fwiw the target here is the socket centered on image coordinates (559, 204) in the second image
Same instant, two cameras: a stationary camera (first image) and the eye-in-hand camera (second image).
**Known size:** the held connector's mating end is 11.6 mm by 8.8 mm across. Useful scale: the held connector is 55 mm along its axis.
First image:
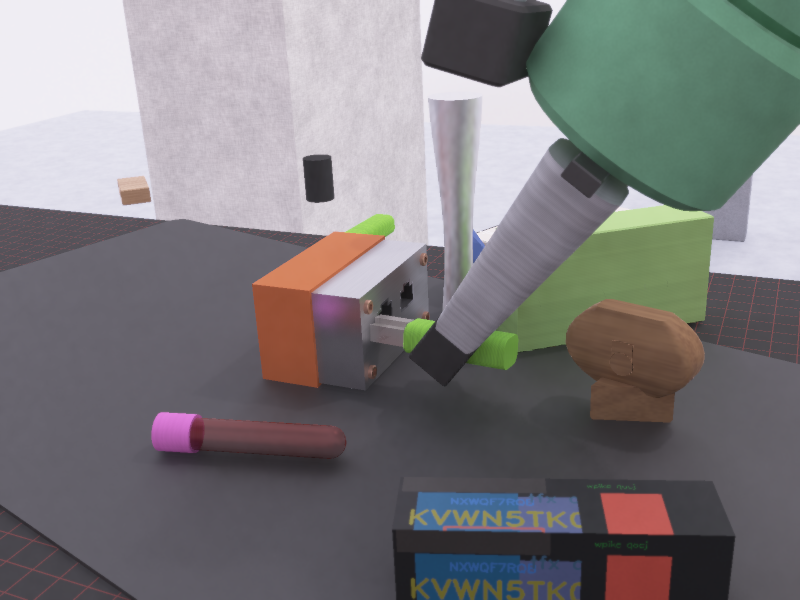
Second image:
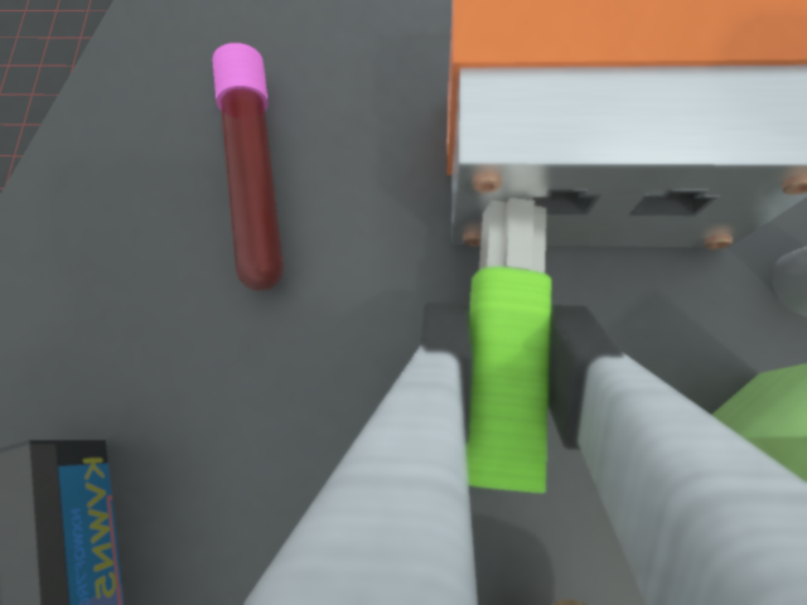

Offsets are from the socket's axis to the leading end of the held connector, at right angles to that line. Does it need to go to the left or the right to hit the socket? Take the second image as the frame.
right
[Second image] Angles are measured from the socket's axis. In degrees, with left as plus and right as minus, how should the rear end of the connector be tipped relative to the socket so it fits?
-4°
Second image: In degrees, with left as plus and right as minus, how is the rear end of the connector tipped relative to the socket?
+4°
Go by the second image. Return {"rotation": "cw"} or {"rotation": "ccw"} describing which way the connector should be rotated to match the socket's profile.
{"rotation": "ccw"}
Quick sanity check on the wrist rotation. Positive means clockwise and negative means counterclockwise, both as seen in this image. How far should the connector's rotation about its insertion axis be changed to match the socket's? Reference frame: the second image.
-9°
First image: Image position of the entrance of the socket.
x=385, y=316
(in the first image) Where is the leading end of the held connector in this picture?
x=377, y=329
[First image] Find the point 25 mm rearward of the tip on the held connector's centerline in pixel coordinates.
x=435, y=339
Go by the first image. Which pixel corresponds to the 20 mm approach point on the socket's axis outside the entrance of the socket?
x=431, y=322
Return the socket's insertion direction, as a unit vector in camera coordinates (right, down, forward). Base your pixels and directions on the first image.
[-0.92, -0.11, 0.38]
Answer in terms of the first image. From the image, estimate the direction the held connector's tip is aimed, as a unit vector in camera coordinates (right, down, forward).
[-0.89, -0.13, 0.43]
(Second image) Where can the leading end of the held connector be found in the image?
x=513, y=210
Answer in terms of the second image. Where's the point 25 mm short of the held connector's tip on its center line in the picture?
x=508, y=324
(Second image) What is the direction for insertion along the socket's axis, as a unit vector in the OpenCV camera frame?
[0.04, -0.96, 0.27]
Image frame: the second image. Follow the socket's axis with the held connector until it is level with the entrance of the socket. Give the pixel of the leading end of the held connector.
x=513, y=207
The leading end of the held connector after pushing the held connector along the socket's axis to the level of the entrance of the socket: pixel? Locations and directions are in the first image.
x=375, y=329
